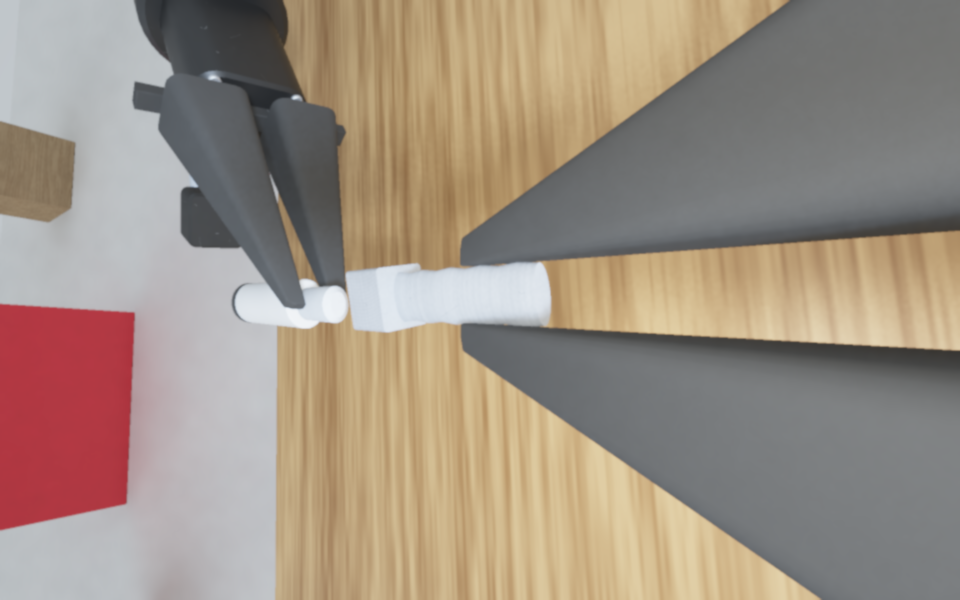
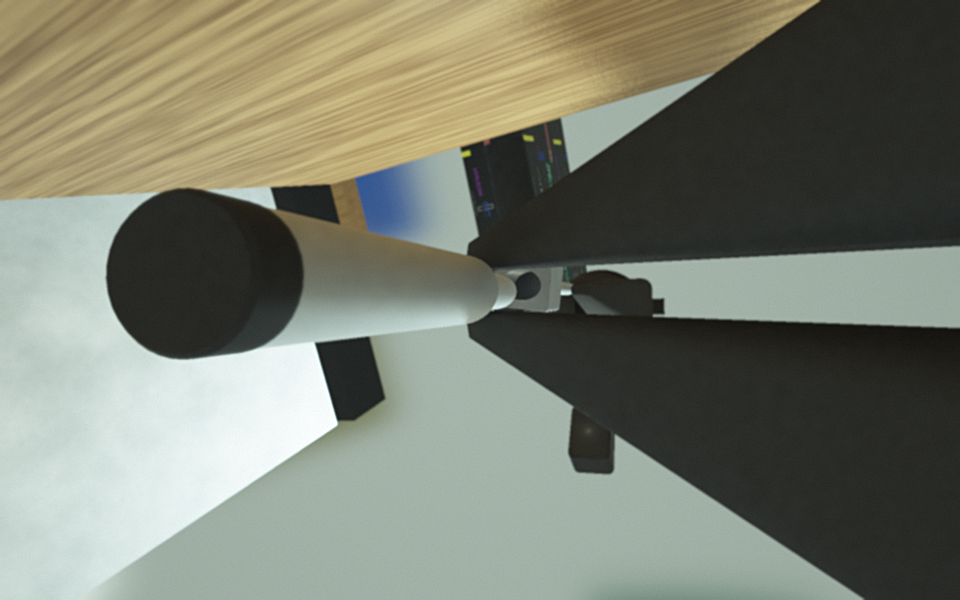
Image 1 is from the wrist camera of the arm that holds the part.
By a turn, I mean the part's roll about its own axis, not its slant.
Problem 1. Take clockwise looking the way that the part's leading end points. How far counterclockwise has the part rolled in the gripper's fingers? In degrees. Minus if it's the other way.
7.8
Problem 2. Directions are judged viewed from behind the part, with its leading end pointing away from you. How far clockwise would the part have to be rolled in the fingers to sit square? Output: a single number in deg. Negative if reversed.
7.8
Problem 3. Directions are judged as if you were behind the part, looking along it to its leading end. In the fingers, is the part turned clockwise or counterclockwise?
counterclockwise
